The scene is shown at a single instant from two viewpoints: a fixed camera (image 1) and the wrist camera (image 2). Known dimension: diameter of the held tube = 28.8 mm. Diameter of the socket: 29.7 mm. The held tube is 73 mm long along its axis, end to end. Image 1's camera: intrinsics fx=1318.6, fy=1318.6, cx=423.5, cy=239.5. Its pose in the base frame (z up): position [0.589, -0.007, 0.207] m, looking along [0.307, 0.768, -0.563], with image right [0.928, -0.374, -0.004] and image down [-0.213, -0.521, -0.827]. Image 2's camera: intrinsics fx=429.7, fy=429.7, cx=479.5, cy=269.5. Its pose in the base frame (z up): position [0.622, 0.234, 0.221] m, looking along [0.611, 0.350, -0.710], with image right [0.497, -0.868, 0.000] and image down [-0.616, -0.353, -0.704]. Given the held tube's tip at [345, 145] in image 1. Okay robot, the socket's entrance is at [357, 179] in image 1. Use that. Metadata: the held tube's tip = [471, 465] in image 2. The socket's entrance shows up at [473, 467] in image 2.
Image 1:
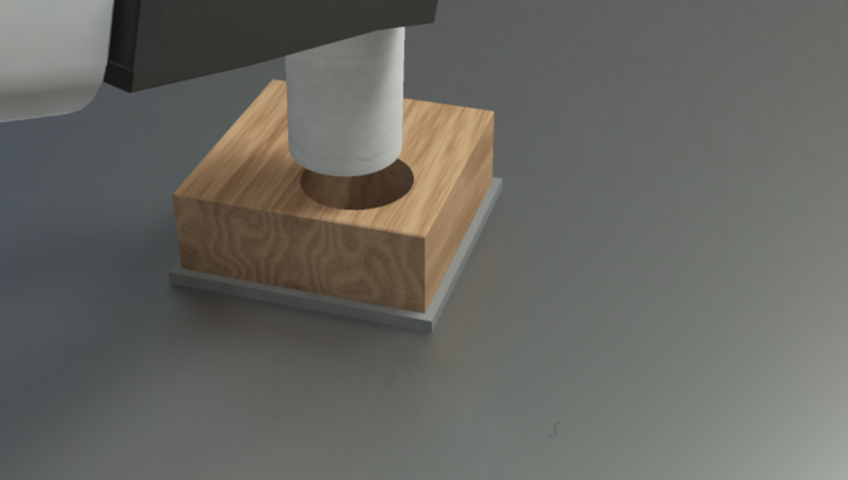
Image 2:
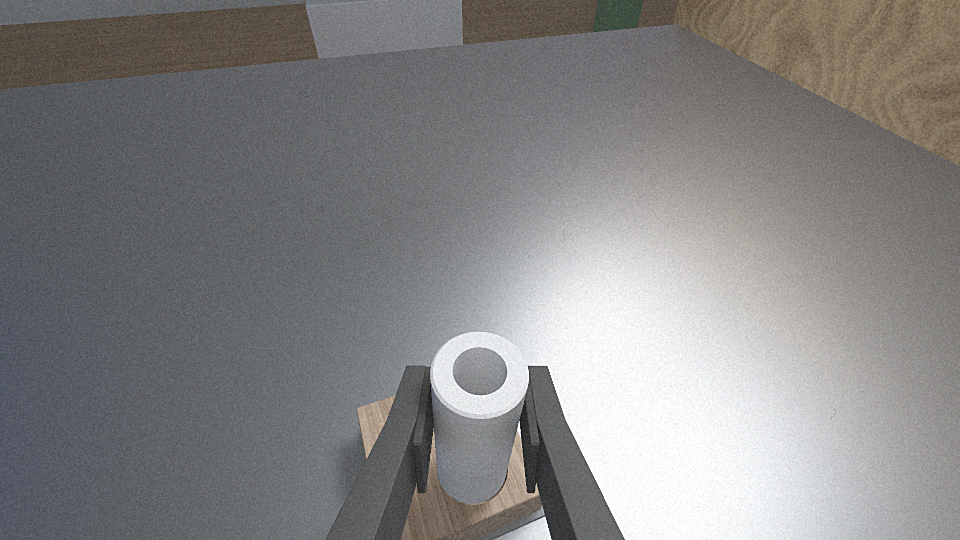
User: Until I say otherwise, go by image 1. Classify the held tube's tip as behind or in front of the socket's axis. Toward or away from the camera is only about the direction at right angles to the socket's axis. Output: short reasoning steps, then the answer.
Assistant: Image 1: tip at [345, 145], socket at [357, 179]
Image 2: tip at [471, 465], socket at [473, 467]
Let g be the gap along the axis, d the offset away from image 1's camera, and s the offset to the right in image 1
s ≈ -2.7 mm
In image 1 it looks 8.7 mm out along the axis: 0.85 g + 0.52 d = 8.7
In image 2 it looks -0.8 mm across the axis (right is positive): -0.64 d + 0.77 s = -0.8
Solving: g = 11.5 mm, d = -2.0 mm
Answer: In front
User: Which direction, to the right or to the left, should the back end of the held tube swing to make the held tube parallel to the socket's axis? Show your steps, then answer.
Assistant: Tip at [345, 145]
20 mm back along its center line: [344, 76]
If it were straight, that would be at [342, 74]
The difference has a component of 2.6 px to the right
At about 4.08 px/mm, that's 2.6 / 4.08 = 0.6 mm
Its back end leans asin(0.6 / 20) = 2° that way, so its tip points to the left
Answer: Left
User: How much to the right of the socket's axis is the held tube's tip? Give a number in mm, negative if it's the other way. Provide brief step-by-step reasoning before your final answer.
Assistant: Tip at [345, 145], socket at [357, 179]
Gap along the axis ≈ 11.5 mm
Pushed straight in, it lands at [346, 183]
Its miss has a component of 10.5 px to the left
Scale that way ≈ 3.85 px/mm
Offset = 10.5 / 3.85 = 2.7 mm
Answer: -2.7
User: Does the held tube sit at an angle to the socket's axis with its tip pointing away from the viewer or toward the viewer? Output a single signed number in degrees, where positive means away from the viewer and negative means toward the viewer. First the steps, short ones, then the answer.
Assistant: If it were straight, the held tube would be seen about 60° from end-on
It's seen about 58° from end-on
Its back end leans 60 - 58 = 2° toward the viewer, so its tip points away from the viewer
Answer: 2
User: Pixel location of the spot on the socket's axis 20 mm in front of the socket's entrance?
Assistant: [354, 111]
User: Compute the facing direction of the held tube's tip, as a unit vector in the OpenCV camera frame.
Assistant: [-0.03, 0.81, 0.59]
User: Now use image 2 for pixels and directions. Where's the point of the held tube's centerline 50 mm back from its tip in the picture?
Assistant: [476, 407]
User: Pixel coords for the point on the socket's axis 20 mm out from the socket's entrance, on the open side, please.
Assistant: [473, 448]
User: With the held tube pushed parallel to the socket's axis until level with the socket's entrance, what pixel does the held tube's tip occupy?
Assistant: [472, 475]
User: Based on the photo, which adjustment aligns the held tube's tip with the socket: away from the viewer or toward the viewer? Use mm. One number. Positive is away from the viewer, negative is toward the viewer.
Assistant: 3.3
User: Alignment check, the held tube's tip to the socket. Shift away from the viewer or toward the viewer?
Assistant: Away
